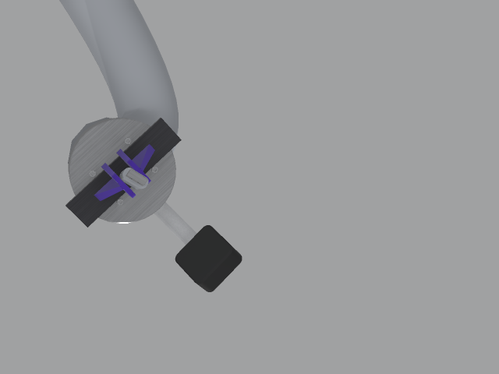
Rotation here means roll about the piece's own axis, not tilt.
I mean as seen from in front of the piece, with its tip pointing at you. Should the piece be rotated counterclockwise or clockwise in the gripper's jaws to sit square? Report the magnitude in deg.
15° clockwise

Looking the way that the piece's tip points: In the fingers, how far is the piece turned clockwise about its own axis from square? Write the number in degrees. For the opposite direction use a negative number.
15

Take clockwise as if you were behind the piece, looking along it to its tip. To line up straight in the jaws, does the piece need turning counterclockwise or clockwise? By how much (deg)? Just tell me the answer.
15° counterclockwise

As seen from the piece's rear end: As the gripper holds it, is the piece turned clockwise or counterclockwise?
clockwise
